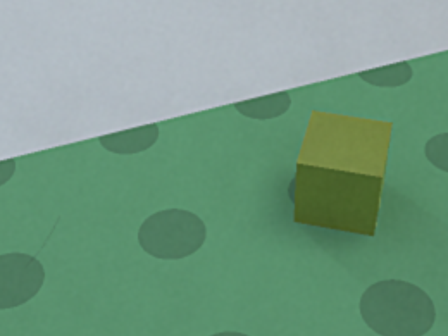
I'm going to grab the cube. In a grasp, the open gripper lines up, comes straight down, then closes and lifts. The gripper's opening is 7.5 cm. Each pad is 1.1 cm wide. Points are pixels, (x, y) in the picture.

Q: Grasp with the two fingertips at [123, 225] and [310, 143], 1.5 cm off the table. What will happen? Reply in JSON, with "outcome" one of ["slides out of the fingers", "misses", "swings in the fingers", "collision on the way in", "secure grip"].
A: {"outcome": "collision on the way in"}
